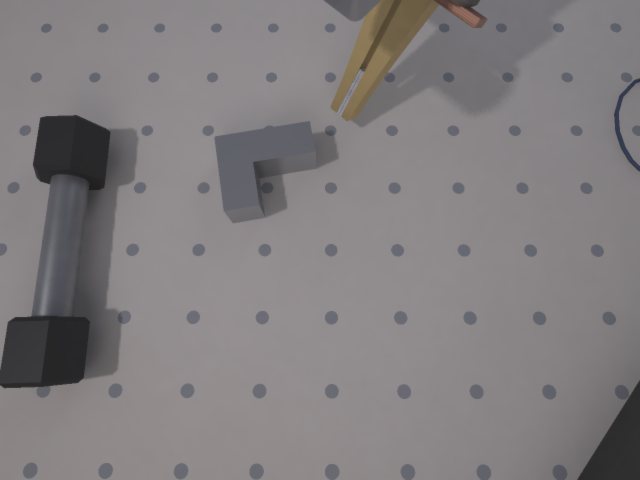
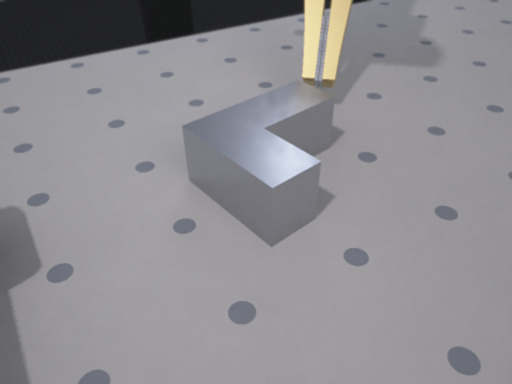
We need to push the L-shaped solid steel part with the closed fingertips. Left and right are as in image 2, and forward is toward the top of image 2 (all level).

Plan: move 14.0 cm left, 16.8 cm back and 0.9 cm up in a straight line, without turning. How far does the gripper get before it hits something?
About 2.7 cm
